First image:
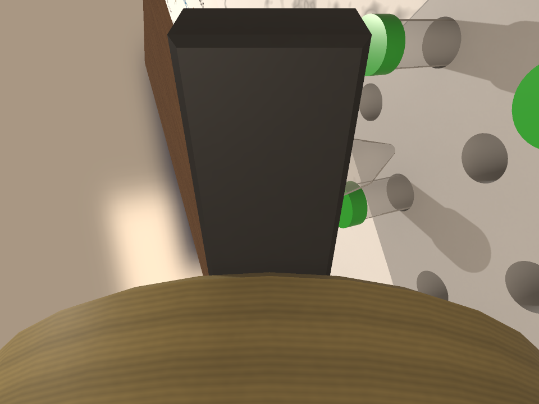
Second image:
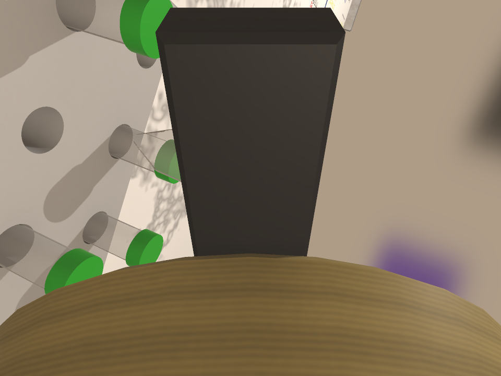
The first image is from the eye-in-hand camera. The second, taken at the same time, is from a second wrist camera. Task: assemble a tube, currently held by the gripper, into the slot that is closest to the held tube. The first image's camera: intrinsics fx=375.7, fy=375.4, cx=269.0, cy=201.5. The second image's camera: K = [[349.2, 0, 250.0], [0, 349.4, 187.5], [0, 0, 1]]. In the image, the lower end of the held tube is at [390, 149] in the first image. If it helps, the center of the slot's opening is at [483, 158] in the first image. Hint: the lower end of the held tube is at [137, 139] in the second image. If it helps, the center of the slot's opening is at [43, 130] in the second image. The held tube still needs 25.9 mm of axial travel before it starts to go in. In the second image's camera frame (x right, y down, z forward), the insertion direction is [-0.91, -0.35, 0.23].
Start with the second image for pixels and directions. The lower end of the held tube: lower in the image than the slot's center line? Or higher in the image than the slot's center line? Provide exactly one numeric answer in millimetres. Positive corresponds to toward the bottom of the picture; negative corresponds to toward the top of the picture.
-8.0
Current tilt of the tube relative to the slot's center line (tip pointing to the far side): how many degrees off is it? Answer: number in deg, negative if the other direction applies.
10
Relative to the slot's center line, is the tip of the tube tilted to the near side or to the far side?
far side
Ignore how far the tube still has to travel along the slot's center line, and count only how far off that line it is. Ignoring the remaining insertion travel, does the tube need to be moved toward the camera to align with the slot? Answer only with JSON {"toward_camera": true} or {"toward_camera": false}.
{"toward_camera": true}
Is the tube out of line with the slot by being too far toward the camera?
No
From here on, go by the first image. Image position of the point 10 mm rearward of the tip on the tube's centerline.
[364, 160]
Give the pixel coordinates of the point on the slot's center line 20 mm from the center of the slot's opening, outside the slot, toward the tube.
[432, 168]
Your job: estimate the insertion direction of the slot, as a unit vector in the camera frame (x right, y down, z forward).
[0.91, -0.18, 0.37]
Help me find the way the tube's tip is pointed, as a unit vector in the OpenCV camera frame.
[0.85, -0.35, 0.39]
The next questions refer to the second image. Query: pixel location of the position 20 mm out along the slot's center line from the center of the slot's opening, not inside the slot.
[96, 151]
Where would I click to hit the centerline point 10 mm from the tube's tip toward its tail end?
[161, 148]
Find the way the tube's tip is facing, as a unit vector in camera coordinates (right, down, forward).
[-0.85, -0.35, 0.39]
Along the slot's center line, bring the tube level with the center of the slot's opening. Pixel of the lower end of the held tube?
[72, 114]
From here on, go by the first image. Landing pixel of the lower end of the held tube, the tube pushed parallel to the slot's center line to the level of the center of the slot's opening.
[455, 138]
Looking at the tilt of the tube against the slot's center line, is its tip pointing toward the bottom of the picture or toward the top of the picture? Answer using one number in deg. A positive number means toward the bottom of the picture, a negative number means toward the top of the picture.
-10
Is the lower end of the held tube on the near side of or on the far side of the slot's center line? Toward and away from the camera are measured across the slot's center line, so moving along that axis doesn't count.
far side
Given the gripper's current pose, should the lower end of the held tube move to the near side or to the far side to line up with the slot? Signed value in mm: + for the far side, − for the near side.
-8.5
